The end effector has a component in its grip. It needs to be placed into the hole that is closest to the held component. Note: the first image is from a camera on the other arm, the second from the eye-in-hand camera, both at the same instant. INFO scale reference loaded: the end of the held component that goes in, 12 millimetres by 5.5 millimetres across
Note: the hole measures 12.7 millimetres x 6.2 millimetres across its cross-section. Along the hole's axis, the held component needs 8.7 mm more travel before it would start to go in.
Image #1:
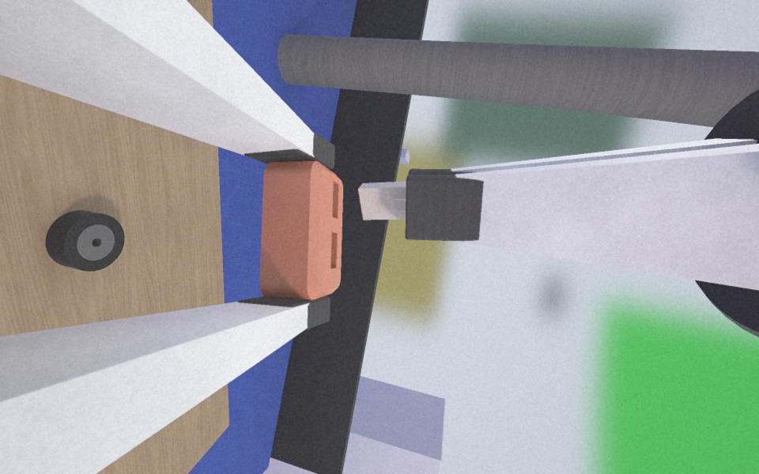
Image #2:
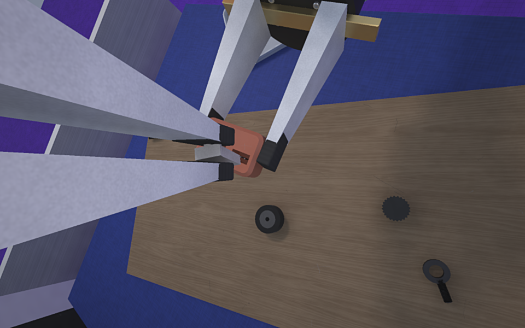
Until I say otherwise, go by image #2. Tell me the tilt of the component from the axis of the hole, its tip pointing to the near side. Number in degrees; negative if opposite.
-1

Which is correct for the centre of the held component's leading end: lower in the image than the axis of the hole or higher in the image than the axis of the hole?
Lower

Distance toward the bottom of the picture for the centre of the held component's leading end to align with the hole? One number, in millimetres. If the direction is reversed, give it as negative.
-4.2

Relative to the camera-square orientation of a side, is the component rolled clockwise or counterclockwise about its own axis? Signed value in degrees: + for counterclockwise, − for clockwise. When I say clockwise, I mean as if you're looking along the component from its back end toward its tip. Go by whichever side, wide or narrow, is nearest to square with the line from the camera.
31

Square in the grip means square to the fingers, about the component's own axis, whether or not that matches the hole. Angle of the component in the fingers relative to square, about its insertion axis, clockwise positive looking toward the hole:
-11°

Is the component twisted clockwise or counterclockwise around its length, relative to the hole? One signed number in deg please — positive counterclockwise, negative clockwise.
31

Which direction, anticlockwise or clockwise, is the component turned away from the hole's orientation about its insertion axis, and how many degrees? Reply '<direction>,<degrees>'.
anticlockwise,31

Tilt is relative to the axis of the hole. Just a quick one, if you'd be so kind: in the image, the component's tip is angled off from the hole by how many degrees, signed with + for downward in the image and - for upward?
+5°
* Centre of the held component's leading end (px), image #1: (362, 201)
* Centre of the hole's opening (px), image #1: (335, 200)
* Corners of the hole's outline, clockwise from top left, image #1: (333, 180), (338, 184), (337, 218), (332, 217)
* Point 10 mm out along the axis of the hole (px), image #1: (363, 199)
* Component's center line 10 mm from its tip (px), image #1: (389, 200)
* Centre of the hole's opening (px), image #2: (239, 156)
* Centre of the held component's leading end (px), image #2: (230, 161)
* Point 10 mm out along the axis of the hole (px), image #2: (232, 154)
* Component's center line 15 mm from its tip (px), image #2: (219, 156)
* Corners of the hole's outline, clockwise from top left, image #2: (232, 148), (250, 155), (246, 164), (229, 157)
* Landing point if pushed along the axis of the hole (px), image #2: (237, 163)
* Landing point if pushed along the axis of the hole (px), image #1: (339, 201)
